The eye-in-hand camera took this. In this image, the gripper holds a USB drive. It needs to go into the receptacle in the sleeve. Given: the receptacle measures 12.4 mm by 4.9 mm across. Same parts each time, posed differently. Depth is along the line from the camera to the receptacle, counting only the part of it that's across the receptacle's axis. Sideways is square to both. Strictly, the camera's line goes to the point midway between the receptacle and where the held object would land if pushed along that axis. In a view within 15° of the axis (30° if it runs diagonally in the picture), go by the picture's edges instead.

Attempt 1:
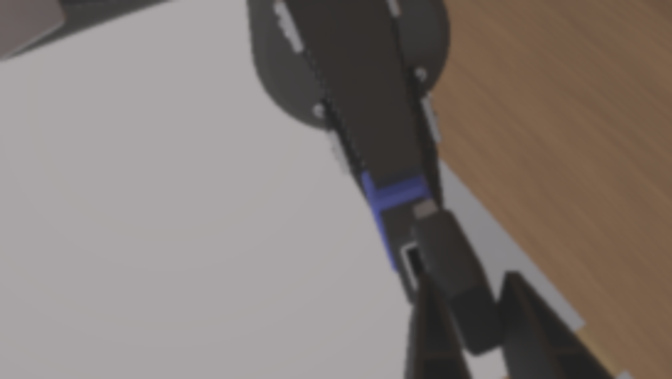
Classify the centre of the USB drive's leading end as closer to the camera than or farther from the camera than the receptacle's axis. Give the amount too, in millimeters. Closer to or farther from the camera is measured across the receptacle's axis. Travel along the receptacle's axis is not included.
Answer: Closer, 10.2 mm

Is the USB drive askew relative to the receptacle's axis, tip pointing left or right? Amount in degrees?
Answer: Left, 3°

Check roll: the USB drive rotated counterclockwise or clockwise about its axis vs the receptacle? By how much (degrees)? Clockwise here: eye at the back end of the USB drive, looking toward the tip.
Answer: Counterclockwise, 3°
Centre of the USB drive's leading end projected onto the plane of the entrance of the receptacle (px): (431, 223)
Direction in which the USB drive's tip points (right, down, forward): [0.06, -0.28, 0.96]
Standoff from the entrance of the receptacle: 1.1 mm

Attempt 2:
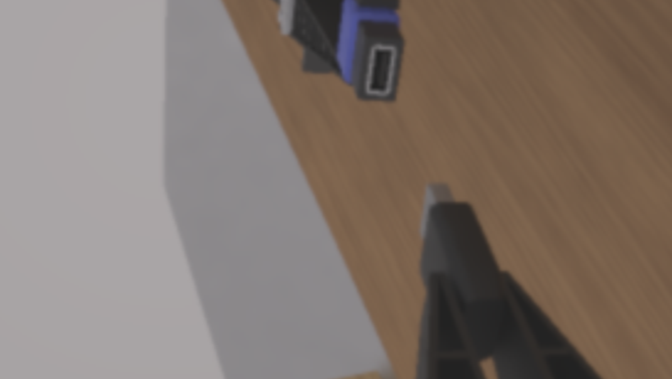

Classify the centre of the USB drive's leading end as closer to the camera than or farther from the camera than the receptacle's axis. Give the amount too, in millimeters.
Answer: Farther, 2.4 mm

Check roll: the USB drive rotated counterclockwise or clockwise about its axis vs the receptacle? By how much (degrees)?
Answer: Counterclockwise, 2°
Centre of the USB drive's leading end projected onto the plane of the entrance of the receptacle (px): (383, 78)
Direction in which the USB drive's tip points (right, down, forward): [0.04, -0.42, 0.91]
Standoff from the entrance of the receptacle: 65.6 mm

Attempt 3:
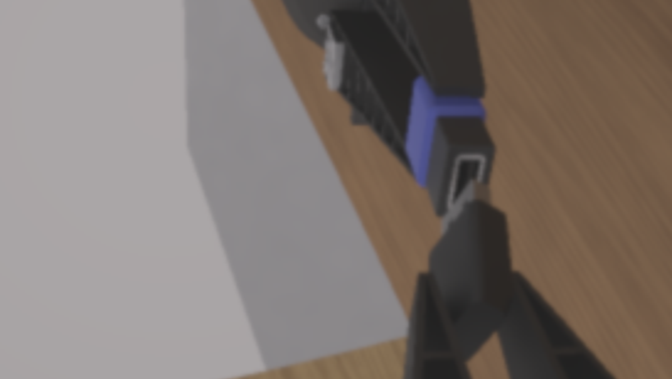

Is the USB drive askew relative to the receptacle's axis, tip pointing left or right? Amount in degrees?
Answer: Right, 10°

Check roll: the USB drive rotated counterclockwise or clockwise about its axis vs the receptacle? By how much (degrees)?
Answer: Clockwise, 24°
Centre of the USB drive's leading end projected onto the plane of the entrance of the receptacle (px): (458, 183)
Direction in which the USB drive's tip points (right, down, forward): [0.24, -0.45, 0.86]
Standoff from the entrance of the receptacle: 7.7 mm

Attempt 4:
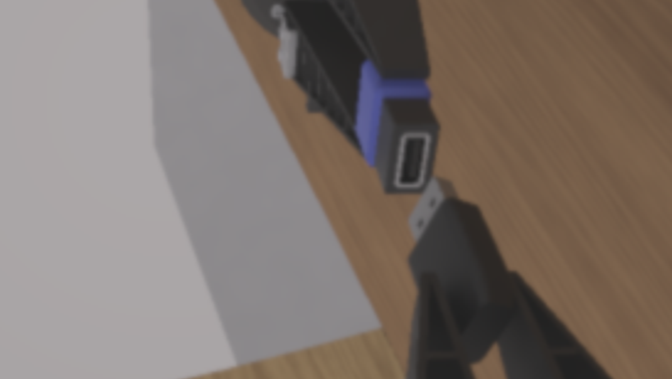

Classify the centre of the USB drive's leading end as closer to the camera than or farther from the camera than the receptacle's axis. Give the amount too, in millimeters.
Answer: Closer, 1.8 mm

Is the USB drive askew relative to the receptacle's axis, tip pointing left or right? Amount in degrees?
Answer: 0°

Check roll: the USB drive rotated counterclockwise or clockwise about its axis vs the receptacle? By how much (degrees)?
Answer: Clockwise, 20°
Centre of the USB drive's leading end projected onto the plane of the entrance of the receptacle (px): (410, 154)
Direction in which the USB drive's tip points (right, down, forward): [0.00, -0.47, 0.88]
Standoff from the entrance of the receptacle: 18.5 mm

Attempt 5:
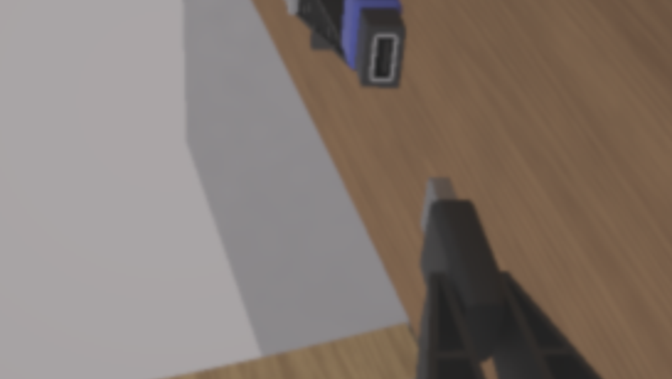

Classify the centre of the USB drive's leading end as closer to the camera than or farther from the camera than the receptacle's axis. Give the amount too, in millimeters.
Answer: 0.0 mm

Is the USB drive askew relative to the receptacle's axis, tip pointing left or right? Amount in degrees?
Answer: 0°

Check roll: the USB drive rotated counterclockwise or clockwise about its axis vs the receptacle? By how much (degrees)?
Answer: 0°
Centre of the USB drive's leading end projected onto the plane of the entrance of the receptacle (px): (383, 57)
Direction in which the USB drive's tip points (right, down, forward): [0.04, -0.47, 0.88]
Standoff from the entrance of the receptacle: 68.2 mm

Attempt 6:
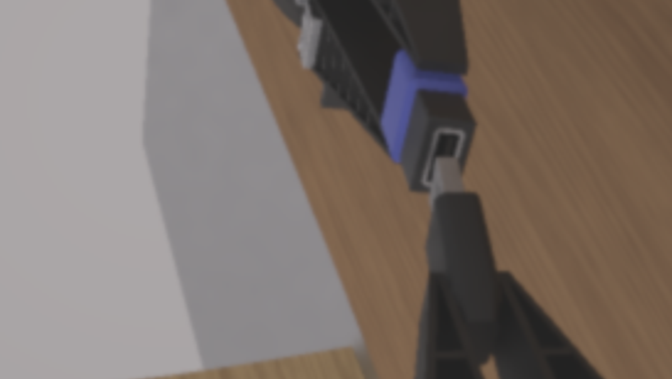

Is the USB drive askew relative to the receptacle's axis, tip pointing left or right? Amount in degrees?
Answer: Right, 6°

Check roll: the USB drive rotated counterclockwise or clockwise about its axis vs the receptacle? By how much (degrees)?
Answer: Counterclockwise, 9°
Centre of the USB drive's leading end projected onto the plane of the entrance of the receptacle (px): (436, 160)
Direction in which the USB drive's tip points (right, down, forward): [0.06, -0.64, 0.77]
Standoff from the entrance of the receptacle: 7.0 mm

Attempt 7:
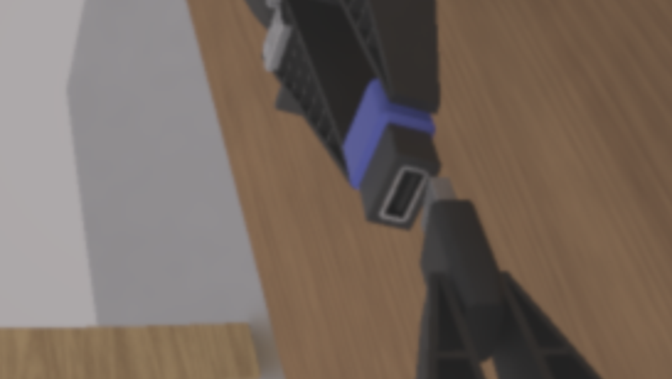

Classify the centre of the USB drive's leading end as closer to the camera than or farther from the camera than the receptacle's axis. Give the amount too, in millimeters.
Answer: Closer, 1.2 mm

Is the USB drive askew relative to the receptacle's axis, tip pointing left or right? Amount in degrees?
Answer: Left, 1°

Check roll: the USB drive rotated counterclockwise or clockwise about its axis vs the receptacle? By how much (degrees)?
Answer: Counterclockwise, 15°
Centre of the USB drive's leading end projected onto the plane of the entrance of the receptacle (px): (428, 182)
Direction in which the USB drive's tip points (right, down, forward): [0.04, -0.47, 0.88]
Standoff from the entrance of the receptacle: 6.6 mm

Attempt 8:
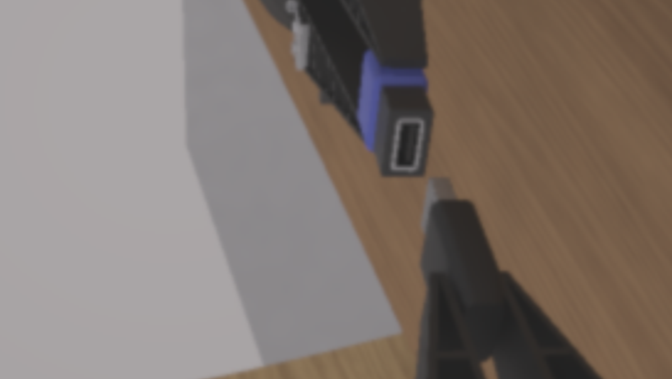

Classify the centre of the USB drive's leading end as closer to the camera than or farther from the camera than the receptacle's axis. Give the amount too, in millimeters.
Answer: Closer, 3.5 mm

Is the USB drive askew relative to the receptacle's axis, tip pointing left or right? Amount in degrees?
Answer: 0°

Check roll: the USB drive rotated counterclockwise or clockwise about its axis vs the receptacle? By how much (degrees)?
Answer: 0°
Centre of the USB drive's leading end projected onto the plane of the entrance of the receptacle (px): (410, 130)
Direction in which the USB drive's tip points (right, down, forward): [0.04, -0.47, 0.88]
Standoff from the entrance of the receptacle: 29.4 mm
